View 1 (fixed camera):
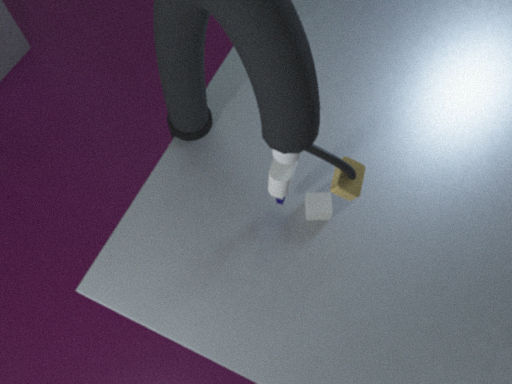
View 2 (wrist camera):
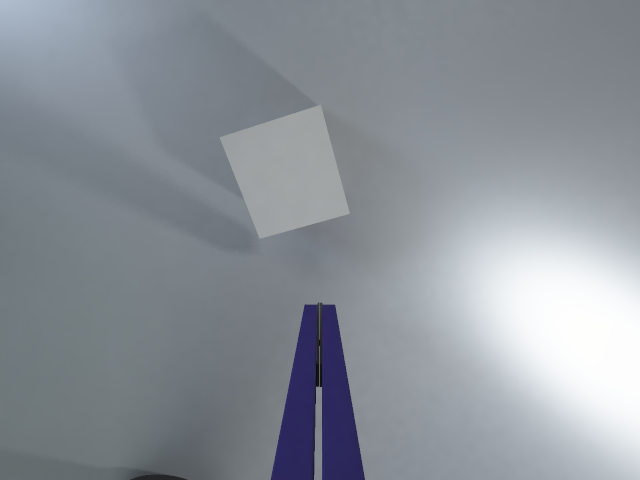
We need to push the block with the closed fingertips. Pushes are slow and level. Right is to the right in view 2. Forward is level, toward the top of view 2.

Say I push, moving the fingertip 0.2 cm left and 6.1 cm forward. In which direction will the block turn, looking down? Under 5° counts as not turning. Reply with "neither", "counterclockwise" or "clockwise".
counterclockwise

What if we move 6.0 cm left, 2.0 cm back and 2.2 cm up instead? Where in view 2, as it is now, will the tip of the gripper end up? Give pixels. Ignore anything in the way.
[190, 376]

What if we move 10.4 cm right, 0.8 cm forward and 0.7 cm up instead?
[541, 308]
